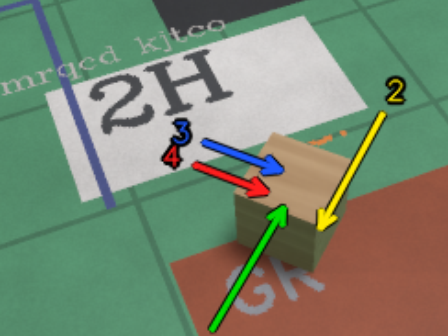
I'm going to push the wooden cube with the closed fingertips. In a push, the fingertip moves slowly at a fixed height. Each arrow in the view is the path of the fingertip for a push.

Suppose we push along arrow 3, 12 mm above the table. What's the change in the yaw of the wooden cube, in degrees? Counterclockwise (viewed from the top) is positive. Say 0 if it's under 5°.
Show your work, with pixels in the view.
The push goes from [204, 142] to [279, 170].
In the view, it goes mostly right.
The center of mass is at [292, 202].
The push's line passes above the center of mass.
Pushing right, above the center of mass, turns it clockwise.
Answer: -42
